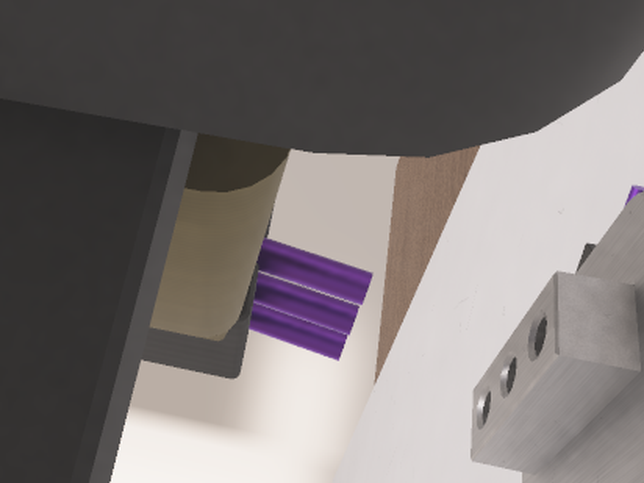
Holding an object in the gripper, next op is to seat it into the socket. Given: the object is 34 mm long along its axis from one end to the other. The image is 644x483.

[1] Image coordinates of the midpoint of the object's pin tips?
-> (354, 320)
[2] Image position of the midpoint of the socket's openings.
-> (508, 374)
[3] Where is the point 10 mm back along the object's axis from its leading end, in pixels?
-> (290, 299)
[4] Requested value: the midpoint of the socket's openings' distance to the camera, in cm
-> 14.3 cm
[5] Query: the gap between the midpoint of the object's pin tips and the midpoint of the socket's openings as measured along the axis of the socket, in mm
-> 24.5
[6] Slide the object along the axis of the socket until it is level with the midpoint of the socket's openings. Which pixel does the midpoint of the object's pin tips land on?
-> (522, 354)
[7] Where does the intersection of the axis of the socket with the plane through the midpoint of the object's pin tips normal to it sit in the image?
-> (346, 341)
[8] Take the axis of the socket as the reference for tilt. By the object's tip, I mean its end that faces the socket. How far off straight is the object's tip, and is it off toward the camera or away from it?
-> 4°, toward the camera
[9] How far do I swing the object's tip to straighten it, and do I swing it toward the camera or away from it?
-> 4°, away from the camera
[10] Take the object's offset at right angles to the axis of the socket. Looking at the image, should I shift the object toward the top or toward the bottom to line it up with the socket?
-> Shift it toward the bottom of the image.
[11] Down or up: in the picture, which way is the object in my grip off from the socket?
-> up
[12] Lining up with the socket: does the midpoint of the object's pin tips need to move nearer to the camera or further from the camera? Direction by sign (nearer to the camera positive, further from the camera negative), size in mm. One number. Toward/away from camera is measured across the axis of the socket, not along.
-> -5.2
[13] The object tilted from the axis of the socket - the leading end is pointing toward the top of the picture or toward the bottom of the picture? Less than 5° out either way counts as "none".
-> Down
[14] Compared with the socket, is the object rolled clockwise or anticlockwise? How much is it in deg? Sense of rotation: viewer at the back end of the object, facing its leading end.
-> 10° clockwise
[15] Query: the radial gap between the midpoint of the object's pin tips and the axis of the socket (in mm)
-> 6.2
